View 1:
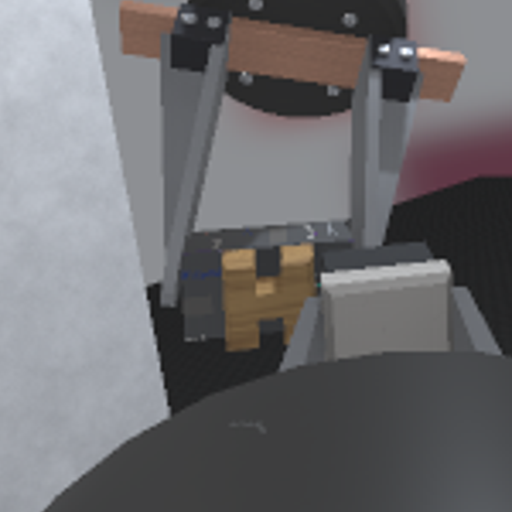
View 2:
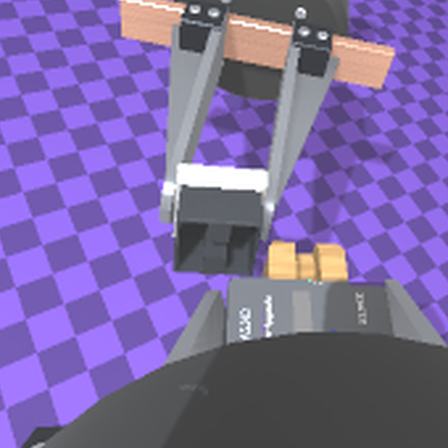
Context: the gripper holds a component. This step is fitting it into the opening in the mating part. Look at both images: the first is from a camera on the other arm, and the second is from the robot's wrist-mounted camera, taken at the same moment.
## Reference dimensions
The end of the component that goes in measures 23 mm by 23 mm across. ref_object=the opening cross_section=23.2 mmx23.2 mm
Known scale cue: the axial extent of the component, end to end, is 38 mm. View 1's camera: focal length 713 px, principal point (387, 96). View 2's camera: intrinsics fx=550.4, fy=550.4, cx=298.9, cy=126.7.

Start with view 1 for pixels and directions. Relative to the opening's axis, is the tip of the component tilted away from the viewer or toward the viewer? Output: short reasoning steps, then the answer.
Tip at (270, 306)
30 mm back along its center line: (270, 271)
If it were straight, that would be at (270, 258)
The difference has a component of 12.5 px away from the viewer
At about 3.22 px/mm, that's 12.5 / 3.22 = 3.9 mm
Its tail end leans asin(3.9 / 30) = 7° that way, so its tip points toward the viewer
=> Toward
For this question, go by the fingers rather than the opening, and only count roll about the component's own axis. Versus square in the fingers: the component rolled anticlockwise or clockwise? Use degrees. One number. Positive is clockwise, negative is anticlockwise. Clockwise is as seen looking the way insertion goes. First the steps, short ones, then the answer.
Across its tip, its midline runs from (229, 310) to (310, 302)
Square in the fingers, that would run from (229, 302) to (310, 310)
So it's rolled about 11° clockwise
=> 11
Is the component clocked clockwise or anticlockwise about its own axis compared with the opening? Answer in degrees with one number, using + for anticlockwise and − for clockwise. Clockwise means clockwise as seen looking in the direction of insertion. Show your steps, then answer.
Across its tip, its midline runs from (229, 310) to (310, 302)
Matched to the opening, that would run from (229, 311) to (310, 301)
So it's rolled about 1° anticlockwise
=> 1
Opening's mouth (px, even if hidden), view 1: (376, 294)
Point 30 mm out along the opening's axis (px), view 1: (361, 248)
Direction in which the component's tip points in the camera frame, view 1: [0.16, 0.05, -0.99]
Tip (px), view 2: (300, 259)
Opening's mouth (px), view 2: (216, 249)
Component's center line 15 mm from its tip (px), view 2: (302, 304)
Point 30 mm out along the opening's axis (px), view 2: (210, 338)
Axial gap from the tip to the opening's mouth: 1.4 mm
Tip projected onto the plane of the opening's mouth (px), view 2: (300, 256)
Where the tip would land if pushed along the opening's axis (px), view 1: (270, 309)
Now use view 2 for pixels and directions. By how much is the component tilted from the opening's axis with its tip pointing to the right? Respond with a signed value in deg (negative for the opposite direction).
1
